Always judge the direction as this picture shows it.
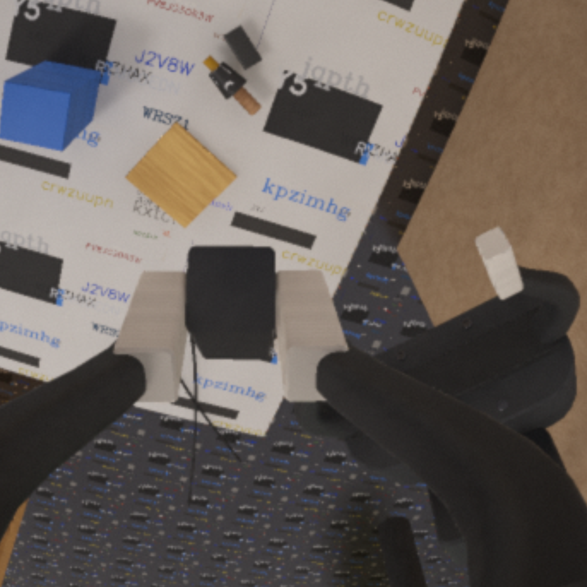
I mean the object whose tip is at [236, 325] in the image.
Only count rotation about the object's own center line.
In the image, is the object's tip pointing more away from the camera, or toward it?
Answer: Away
